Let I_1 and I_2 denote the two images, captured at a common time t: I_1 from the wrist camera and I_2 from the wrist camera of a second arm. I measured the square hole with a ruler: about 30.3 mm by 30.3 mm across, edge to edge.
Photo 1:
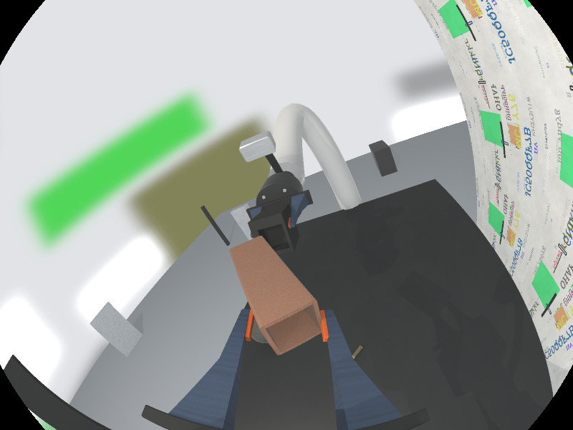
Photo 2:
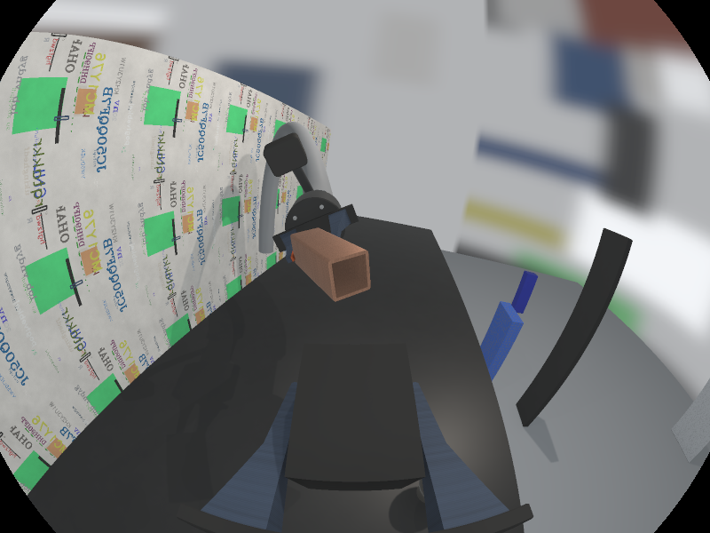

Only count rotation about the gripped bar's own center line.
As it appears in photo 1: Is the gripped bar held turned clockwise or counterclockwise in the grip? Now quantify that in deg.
Counterclockwise, 17°
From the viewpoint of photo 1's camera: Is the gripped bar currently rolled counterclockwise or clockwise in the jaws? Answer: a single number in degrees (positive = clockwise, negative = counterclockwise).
-17
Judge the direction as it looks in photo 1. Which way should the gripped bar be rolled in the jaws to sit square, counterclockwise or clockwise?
Clockwise
